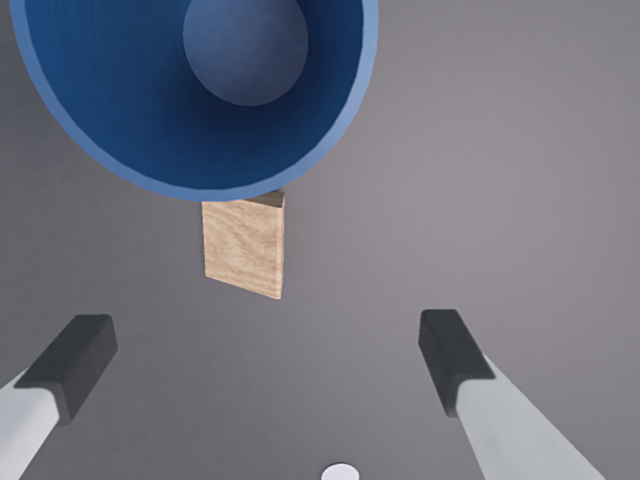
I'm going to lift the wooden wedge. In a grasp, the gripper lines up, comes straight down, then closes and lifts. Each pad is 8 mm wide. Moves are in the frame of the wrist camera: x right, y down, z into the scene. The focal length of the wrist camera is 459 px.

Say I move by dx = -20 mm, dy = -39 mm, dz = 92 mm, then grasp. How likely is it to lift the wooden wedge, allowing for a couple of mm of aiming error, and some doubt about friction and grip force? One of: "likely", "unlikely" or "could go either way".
unlikely

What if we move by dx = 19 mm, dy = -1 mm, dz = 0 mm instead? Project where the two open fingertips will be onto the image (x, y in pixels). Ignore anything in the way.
(191, 330) and (493, 325)

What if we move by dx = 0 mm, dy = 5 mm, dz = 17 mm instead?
(143, 336) and (405, 332)

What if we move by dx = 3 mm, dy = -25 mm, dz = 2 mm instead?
(130, 231) and (426, 227)
